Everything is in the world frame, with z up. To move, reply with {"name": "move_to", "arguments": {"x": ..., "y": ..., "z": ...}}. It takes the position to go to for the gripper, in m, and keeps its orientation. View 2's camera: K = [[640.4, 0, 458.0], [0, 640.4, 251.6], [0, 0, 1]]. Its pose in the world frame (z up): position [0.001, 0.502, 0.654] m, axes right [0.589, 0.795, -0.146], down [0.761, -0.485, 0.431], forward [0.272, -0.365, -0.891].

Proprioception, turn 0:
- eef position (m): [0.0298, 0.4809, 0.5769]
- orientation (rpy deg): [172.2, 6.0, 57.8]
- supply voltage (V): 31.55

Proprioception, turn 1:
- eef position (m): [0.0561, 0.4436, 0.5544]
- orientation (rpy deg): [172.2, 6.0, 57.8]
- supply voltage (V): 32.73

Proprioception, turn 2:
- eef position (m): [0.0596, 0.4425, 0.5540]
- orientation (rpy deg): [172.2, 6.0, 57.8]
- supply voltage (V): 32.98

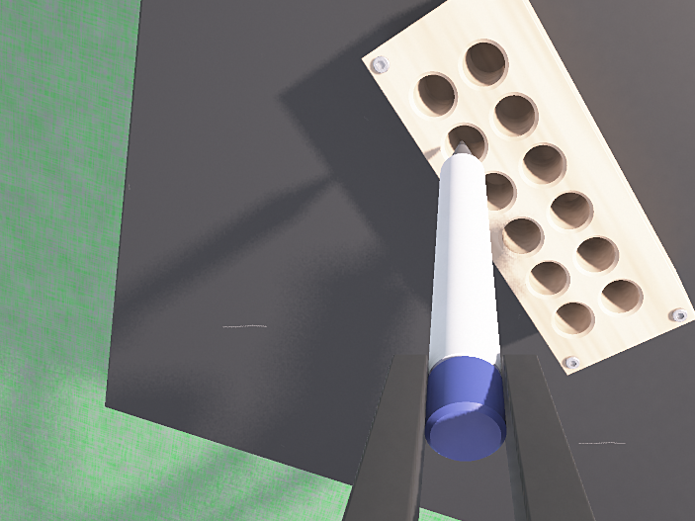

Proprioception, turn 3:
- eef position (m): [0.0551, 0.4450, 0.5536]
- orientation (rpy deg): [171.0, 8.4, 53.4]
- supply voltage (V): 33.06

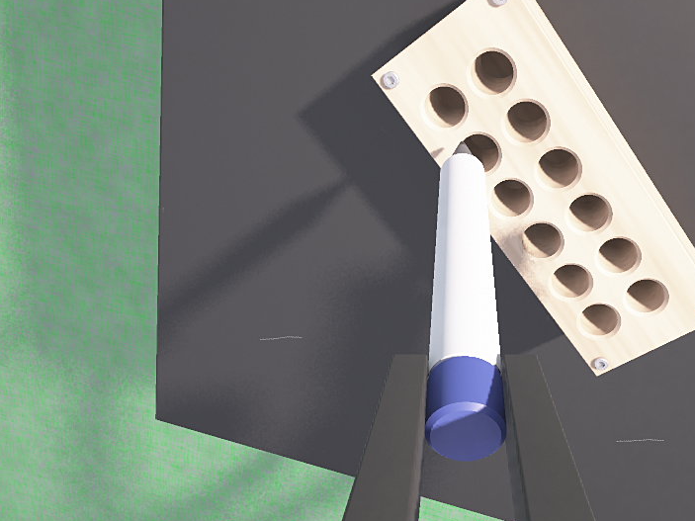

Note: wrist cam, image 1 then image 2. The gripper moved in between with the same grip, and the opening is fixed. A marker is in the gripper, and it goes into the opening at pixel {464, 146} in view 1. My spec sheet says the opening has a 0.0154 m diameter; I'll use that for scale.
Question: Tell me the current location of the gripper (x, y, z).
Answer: [0.0551, 0.4450, 0.5536]
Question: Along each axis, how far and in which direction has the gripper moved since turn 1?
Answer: [-0.0010, 0.0014, -0.0008]
